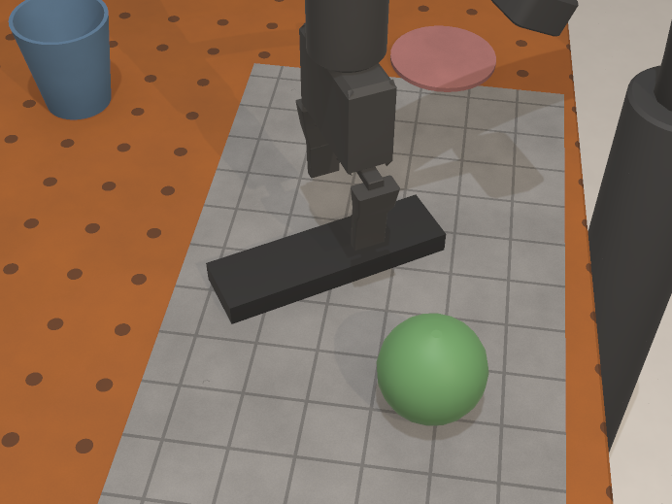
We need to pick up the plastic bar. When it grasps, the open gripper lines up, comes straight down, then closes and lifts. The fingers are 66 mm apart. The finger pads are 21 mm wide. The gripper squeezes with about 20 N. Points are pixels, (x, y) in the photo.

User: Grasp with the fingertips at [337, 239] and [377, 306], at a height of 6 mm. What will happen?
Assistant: A finger hits the plastic bar on the way in.
